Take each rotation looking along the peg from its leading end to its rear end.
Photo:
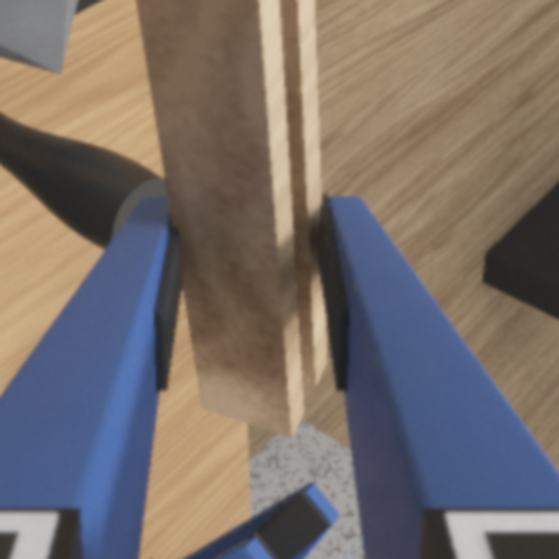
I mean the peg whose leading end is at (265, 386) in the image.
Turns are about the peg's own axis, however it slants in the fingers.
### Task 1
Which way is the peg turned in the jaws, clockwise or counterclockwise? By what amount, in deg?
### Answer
23° counterclockwise
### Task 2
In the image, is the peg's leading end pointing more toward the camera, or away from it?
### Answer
Away
